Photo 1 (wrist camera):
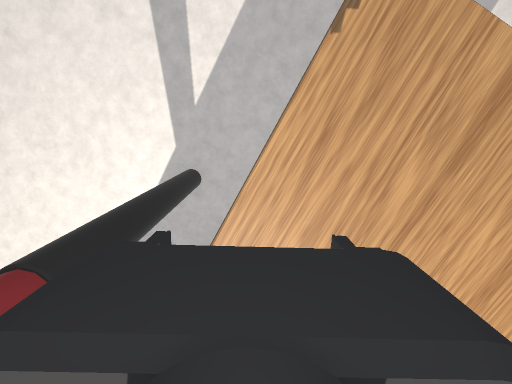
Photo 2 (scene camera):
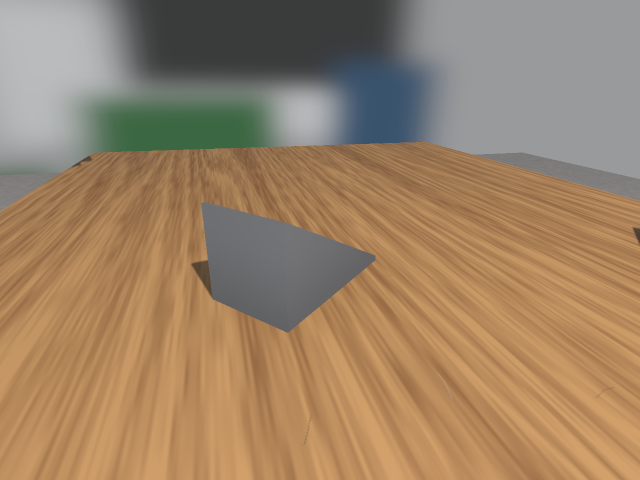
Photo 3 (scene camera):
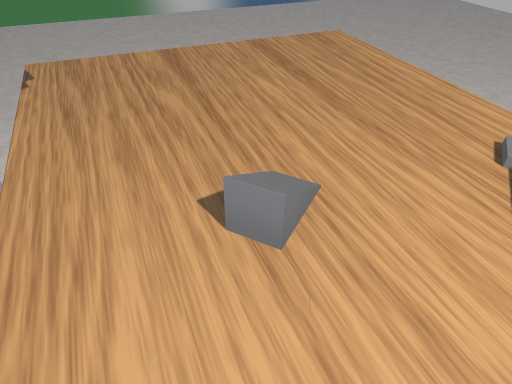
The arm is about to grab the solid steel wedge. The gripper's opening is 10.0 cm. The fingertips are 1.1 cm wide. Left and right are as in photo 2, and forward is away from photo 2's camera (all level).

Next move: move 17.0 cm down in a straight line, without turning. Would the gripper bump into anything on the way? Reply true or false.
true
